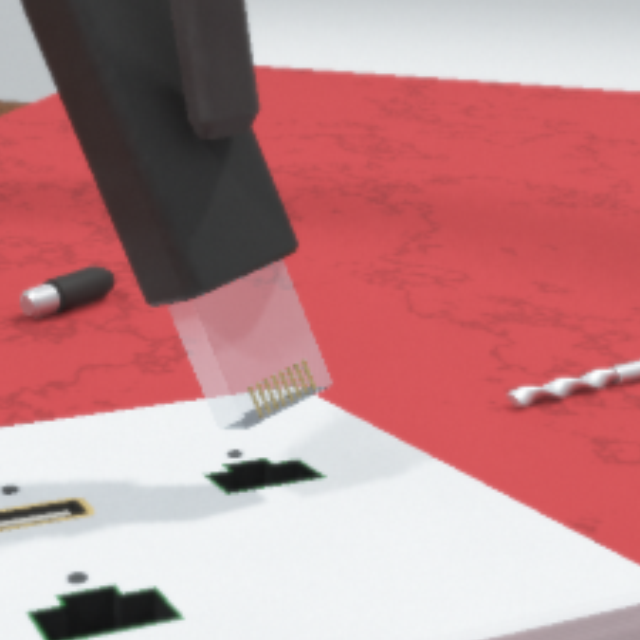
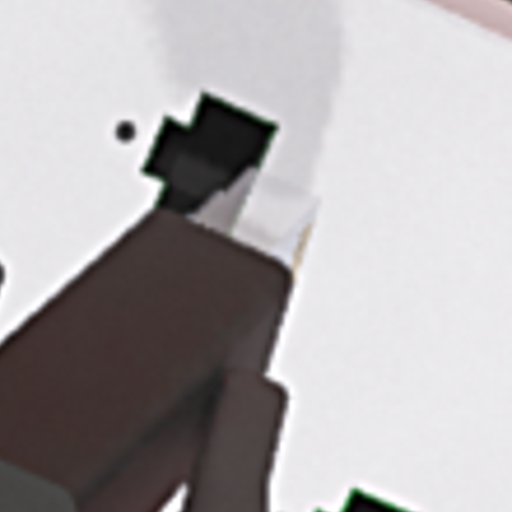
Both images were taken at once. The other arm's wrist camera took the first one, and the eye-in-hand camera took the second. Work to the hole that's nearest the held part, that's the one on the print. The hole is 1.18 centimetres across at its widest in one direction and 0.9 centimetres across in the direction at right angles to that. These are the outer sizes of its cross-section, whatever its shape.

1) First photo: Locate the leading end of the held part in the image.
(275, 408)
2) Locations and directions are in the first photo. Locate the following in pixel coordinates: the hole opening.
(264, 476)
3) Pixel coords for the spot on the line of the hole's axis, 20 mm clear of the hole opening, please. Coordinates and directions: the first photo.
(260, 306)
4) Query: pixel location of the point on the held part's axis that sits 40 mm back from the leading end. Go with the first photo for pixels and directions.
(133, 58)
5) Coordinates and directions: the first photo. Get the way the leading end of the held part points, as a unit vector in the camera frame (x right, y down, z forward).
[0.38, 0.92, 0.12]
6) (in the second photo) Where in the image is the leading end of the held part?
(270, 239)
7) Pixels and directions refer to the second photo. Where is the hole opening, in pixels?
(213, 170)
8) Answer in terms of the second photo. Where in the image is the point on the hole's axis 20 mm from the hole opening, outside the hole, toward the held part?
(198, 215)
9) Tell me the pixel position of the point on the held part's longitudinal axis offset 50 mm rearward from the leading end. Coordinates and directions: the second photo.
(11, 501)
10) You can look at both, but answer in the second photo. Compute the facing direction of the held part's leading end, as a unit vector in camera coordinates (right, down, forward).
[0.28, -0.45, 0.85]
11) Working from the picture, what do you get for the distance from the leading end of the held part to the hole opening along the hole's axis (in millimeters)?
10 mm
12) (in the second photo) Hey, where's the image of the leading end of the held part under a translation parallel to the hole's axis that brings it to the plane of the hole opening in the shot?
(275, 216)
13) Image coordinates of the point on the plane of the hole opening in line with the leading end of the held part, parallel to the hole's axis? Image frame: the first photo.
(277, 496)
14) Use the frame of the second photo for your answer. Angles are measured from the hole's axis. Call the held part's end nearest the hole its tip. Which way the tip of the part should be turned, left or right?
It should be turned to the left.
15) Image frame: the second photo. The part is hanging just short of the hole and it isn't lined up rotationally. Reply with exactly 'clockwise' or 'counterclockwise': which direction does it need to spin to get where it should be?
clockwise
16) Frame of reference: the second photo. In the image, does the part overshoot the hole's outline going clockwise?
No.
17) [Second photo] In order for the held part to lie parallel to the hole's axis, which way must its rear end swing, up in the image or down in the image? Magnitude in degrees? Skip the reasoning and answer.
up, 9.6 deg
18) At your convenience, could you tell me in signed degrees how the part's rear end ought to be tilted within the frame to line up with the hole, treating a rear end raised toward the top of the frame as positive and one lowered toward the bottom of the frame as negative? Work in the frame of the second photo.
+9.6°
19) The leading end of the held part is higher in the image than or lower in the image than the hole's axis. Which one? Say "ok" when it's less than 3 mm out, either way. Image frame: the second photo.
lower
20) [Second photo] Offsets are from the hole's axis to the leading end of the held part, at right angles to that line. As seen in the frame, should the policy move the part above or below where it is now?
Above
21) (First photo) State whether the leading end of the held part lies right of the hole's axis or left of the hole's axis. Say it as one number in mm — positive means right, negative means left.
1
